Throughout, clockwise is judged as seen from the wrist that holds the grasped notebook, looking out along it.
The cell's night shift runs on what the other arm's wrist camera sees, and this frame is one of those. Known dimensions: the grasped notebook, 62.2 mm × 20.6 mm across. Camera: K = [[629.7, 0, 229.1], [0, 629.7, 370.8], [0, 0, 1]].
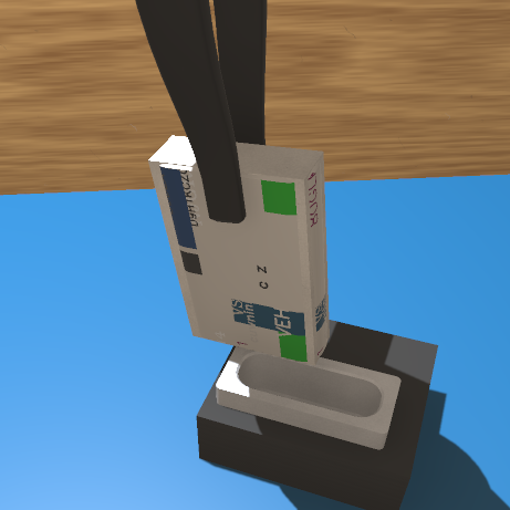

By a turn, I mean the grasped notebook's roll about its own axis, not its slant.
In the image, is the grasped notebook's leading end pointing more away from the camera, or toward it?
away
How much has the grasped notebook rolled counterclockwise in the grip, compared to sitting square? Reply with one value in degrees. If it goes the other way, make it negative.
-5.3
